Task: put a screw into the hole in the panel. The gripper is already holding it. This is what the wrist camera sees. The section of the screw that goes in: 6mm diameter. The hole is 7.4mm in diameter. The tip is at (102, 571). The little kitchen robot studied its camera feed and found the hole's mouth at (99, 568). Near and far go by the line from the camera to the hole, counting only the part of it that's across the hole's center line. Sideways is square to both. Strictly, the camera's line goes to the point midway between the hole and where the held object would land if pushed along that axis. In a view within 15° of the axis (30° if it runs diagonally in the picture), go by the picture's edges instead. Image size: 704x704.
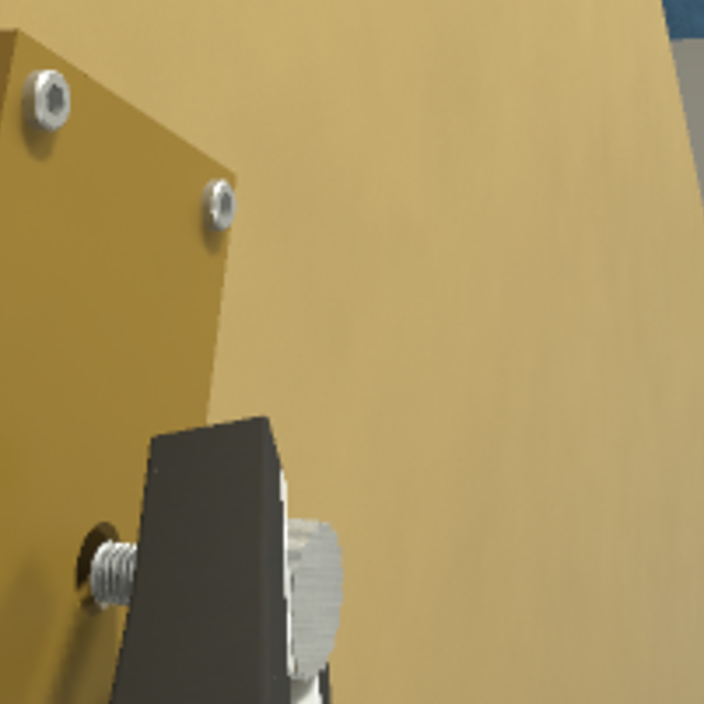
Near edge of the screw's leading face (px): (89, 570)
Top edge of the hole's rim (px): (104, 530)
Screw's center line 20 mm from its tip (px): (282, 595)
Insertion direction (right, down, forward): [-0.92, 0.06, 0.39]
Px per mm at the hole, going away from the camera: 5.0
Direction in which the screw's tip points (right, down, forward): [-0.93, 0.03, 0.37]
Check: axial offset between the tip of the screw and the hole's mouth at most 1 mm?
Yes
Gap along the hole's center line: 0.3 mm
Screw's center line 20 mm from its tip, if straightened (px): (280, 591)
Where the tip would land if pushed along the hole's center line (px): (100, 571)
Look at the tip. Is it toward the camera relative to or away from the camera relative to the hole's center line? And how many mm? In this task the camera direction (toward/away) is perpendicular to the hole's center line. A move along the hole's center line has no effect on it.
Away, 0.4 mm
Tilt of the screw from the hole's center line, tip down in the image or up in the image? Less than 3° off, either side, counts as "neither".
neither
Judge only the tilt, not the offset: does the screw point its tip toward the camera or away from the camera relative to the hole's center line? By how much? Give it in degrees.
Toward, 2°
